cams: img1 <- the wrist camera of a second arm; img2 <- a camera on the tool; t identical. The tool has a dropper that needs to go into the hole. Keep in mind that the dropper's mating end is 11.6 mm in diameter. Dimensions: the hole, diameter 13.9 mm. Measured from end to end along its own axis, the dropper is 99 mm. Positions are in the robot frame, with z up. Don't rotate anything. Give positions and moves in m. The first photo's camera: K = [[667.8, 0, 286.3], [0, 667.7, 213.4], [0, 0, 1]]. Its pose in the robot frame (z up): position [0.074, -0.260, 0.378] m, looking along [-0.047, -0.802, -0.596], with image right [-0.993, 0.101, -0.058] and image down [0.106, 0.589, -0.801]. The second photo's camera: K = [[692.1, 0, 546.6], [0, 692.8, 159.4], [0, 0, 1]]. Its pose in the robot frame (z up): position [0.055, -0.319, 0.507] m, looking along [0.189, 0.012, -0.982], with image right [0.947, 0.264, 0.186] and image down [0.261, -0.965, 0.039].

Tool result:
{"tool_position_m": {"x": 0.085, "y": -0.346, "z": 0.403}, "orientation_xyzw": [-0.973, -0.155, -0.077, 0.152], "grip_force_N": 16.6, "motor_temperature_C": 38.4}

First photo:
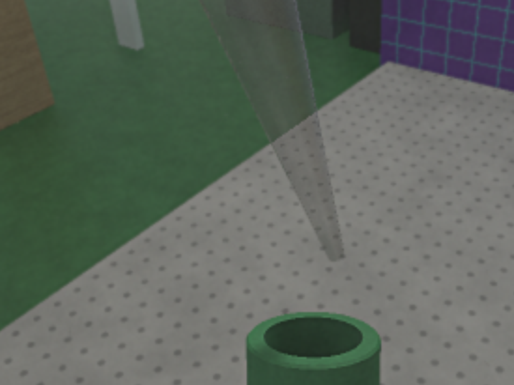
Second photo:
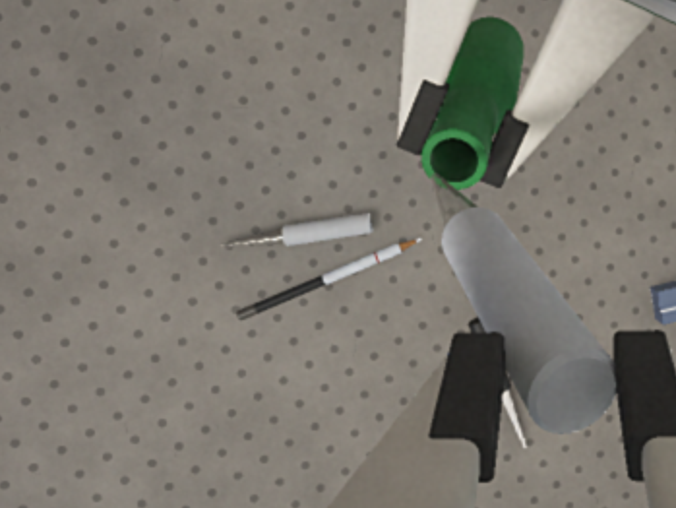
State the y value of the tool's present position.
-0.346 m
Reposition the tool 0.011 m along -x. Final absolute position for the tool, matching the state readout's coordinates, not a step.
{"x": 0.074, "y": -0.346, "z": 0.403}
